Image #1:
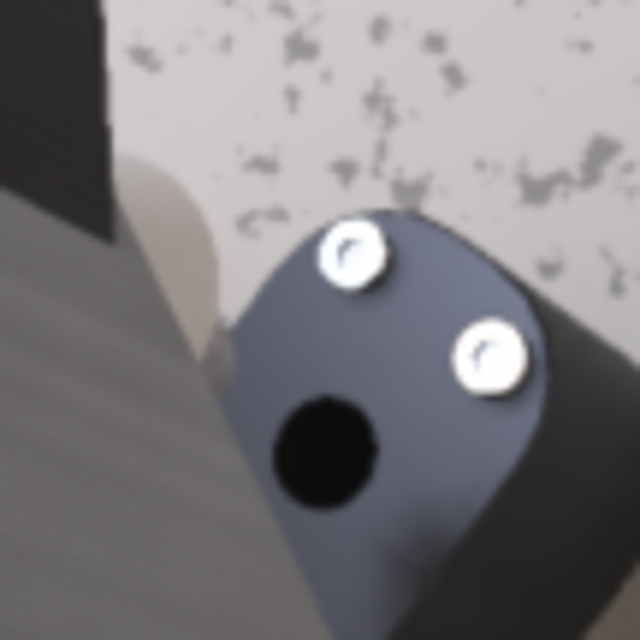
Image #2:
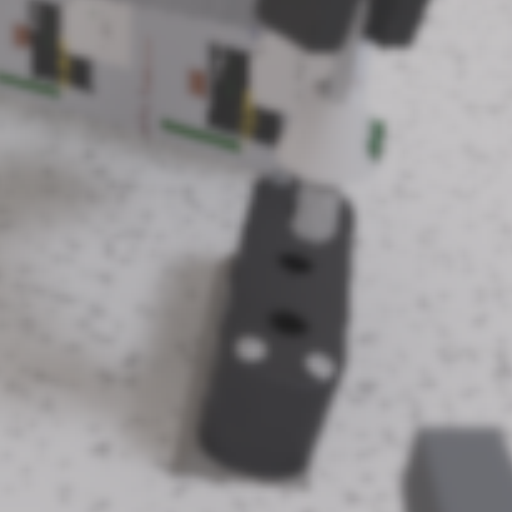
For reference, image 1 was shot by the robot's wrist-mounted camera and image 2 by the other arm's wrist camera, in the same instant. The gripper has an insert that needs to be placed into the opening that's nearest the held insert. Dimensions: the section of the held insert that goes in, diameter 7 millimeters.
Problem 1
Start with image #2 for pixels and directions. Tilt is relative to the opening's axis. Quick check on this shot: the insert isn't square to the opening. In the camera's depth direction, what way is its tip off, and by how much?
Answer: Away from the camera, 4°
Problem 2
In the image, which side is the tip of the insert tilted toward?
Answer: Right
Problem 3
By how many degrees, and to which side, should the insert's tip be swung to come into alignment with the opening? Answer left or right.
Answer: 5 degrees, left
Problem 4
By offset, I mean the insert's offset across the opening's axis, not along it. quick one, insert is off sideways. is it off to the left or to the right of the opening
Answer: to the left
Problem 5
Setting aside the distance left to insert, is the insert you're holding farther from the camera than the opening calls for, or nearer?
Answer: Nearer
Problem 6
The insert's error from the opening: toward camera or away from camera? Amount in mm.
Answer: Toward camera, 1.1 mm.
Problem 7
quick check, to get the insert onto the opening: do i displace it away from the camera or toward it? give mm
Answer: away from the camera, 1.1 mm
